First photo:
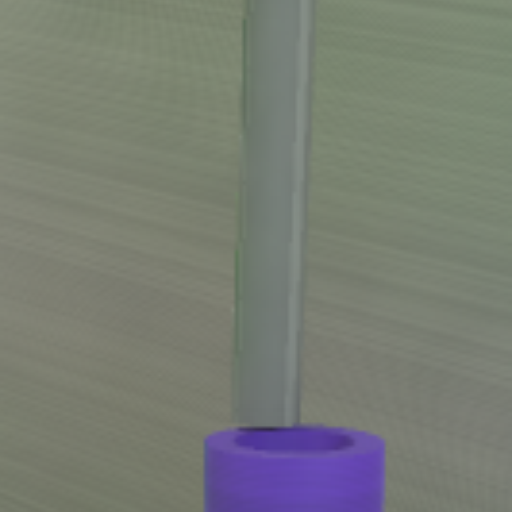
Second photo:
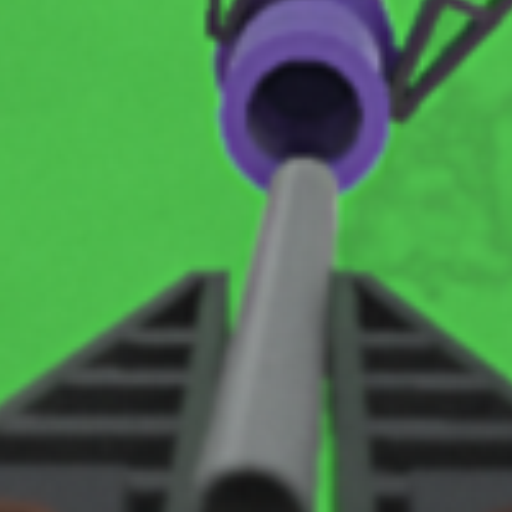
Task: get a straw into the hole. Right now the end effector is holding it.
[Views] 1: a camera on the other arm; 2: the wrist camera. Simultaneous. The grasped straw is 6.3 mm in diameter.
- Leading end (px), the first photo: [265, 421]
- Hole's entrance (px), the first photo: [295, 440]
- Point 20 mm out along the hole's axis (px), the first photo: [298, 205]
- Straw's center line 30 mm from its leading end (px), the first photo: [277, 81]
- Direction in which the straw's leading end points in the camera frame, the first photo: [-0.04, 0.99, 0.13]
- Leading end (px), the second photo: [304, 193]
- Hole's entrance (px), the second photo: [304, 116]
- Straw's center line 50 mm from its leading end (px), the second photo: [279, 341]
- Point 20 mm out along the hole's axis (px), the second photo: [302, 156]
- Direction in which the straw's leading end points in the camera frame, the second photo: [0.06, 0.01, 1.00]
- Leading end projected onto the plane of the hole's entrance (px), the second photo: [304, 192]
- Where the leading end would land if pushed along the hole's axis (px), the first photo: [265, 427]
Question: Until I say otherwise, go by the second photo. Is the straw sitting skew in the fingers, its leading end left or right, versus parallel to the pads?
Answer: Right
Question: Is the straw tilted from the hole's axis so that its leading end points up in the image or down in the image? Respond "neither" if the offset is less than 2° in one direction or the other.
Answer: neither
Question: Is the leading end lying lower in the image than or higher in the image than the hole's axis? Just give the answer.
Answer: Lower
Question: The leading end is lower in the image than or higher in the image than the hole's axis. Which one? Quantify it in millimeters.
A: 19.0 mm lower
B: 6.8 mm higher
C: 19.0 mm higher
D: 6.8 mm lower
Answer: D
